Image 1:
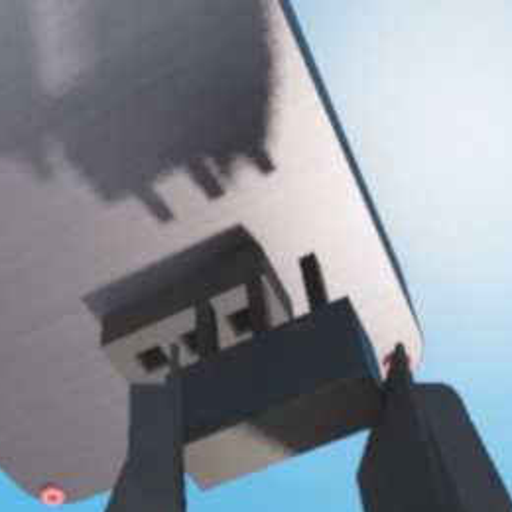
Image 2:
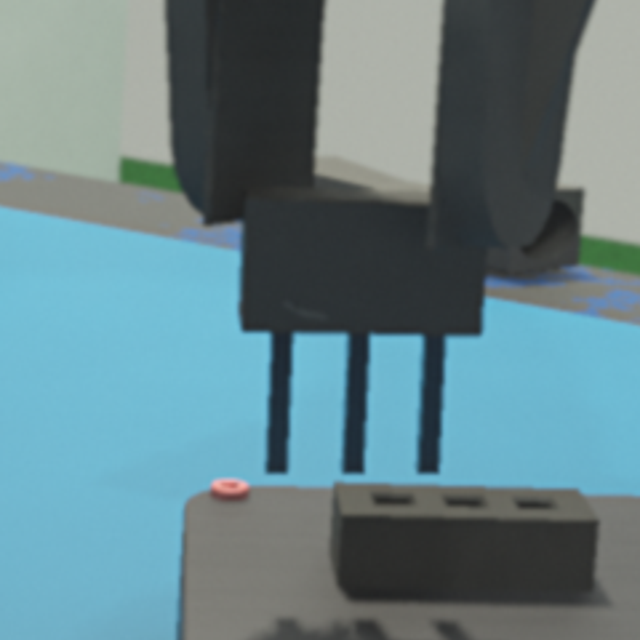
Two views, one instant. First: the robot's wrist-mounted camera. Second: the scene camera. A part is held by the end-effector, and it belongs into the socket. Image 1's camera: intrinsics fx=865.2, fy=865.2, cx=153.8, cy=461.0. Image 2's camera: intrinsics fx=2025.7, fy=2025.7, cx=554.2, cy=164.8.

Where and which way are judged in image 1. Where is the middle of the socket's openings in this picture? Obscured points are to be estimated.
(197, 340)
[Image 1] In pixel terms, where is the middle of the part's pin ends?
(255, 285)
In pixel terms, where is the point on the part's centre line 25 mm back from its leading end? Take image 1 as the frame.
(275, 409)
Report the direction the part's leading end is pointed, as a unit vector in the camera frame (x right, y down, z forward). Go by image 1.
[-0.01, -0.73, 0.68]
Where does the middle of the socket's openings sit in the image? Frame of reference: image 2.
(464, 500)
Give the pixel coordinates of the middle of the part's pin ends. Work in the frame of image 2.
(352, 471)
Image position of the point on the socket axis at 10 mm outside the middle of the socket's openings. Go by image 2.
(471, 413)
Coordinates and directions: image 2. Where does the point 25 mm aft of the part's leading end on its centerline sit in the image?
(363, 238)
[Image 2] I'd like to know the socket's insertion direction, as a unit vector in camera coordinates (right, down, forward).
[-0.08, 0.99, 0.12]
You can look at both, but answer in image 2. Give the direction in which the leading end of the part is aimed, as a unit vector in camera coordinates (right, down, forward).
[-0.06, 0.99, 0.11]
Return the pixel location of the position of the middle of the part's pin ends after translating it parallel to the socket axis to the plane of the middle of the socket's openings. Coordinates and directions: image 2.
(348, 521)
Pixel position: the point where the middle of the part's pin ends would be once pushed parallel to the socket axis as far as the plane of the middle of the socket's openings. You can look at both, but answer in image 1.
(253, 263)
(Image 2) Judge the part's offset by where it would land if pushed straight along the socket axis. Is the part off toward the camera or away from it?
toward
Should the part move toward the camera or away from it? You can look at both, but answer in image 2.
away
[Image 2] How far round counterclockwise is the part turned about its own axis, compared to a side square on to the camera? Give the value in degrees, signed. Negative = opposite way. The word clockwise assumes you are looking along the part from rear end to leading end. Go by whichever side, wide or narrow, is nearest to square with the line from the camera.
5.7
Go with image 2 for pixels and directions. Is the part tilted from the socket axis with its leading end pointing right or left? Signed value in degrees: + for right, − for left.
1.3
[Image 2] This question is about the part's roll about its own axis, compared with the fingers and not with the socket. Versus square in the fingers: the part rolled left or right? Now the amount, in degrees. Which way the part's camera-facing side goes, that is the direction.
Right, 30.4°
